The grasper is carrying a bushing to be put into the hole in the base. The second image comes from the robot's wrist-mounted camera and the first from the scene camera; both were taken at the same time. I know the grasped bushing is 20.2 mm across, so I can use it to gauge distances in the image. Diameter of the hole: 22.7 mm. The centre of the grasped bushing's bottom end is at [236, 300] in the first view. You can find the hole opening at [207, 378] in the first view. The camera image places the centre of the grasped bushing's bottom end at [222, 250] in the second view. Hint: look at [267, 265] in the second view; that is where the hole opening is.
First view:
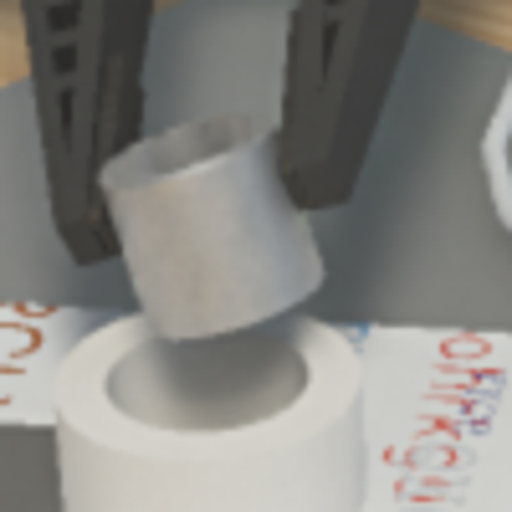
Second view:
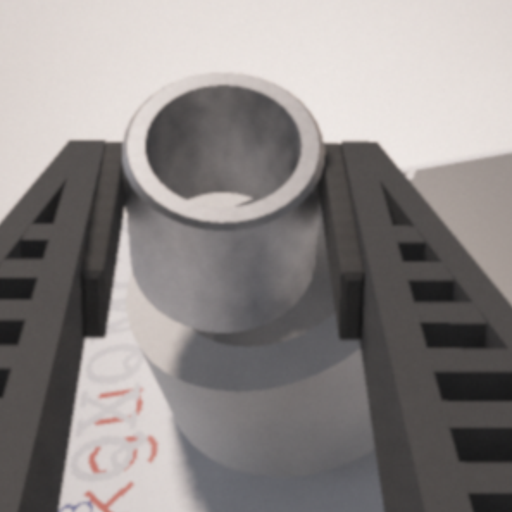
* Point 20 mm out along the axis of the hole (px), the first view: [196, 218]
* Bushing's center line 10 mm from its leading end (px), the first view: [208, 217]
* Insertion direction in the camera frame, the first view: [0.04, 0.84, 0.54]
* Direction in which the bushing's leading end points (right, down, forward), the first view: [0.30, 0.89, 0.34]
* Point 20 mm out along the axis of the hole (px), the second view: [217, 139]
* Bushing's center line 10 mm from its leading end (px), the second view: [223, 194]
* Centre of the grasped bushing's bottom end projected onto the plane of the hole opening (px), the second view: [242, 297]
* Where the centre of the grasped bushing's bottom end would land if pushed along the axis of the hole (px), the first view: [240, 361]
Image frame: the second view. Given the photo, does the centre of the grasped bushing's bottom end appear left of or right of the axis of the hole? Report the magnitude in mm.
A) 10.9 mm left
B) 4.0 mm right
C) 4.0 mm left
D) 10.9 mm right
C
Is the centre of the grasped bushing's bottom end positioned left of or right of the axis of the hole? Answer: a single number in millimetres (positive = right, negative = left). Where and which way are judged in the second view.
-4.0
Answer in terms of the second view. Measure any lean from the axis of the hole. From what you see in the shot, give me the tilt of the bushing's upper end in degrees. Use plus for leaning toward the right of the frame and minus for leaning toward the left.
13°
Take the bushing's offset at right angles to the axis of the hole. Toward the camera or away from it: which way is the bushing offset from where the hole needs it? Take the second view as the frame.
Toward
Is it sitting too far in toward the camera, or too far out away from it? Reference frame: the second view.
Too far in toward the camera
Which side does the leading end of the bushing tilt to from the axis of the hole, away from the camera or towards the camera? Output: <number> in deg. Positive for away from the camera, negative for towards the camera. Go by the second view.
13
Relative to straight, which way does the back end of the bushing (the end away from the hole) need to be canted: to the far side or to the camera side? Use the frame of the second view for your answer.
Far side
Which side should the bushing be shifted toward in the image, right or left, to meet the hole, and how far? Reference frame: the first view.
Left, 3.8 mm
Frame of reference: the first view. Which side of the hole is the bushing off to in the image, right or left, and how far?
Right, 3.8 mm
